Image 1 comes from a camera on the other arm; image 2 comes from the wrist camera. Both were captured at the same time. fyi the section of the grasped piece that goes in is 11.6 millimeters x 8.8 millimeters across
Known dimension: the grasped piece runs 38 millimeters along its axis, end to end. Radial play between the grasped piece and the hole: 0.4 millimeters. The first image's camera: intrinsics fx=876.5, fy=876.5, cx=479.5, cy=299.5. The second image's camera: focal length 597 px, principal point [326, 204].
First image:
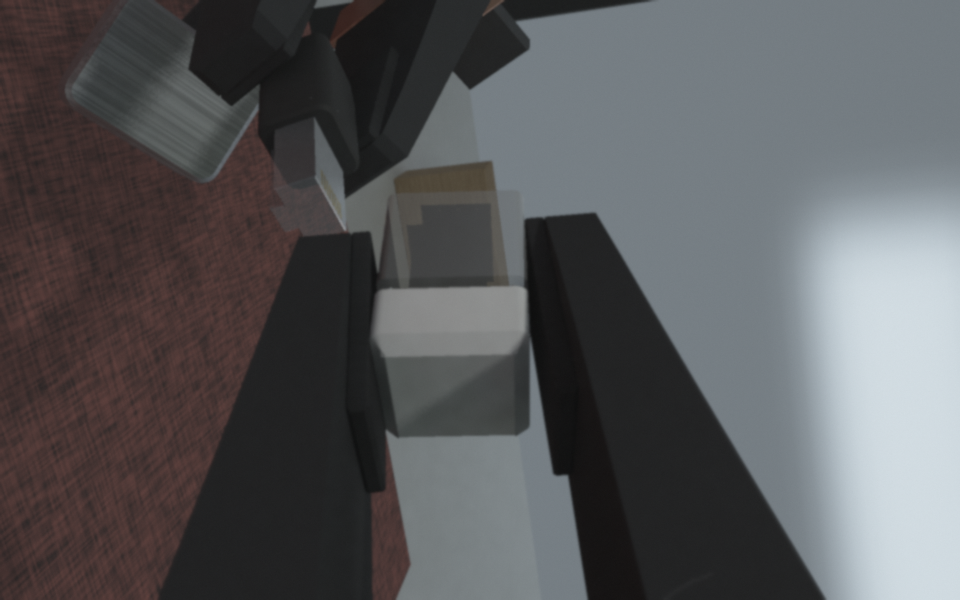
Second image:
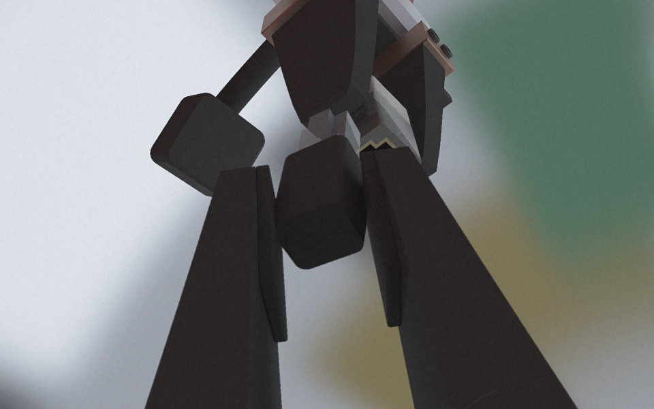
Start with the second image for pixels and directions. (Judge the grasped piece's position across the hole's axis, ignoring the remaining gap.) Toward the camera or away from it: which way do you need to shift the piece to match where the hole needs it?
Away

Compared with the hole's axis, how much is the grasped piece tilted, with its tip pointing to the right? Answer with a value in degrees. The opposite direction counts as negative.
+6.6

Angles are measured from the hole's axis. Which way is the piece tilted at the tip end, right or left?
Right

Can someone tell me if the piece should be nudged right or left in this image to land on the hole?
It should be nudged right.

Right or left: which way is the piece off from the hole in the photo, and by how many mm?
Left, 10 mm

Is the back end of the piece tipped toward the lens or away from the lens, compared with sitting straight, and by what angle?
Toward the lens, 6.1°

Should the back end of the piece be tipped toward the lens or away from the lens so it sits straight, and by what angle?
Away from the lens, 6.1°

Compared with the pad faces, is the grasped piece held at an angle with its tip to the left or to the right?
right

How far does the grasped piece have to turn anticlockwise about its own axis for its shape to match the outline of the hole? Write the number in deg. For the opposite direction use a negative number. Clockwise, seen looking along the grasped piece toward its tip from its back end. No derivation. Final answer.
+13.8

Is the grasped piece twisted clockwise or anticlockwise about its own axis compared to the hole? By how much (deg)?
clockwise, 13.8°

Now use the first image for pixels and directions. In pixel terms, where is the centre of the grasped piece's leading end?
[311, 211]

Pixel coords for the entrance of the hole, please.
[458, 245]

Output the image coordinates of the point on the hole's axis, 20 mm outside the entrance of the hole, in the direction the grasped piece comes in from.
[461, 158]

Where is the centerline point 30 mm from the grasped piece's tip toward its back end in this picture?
[308, 97]

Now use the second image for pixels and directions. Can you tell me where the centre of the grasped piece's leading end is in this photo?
[331, 131]

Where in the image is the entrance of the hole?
[376, 162]

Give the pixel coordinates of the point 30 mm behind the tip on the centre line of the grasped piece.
[321, 211]

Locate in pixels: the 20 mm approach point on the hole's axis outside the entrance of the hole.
[386, 213]

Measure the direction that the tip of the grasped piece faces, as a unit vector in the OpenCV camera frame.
[0.07, -0.60, 0.80]

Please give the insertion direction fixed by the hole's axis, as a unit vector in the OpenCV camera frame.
[-0.06, -0.66, 0.75]

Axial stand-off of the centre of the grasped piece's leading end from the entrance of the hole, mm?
12 mm

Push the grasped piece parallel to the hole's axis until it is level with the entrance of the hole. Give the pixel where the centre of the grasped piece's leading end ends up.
[327, 103]

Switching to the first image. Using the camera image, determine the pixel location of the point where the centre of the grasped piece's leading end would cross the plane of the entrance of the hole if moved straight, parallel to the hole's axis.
[298, 266]
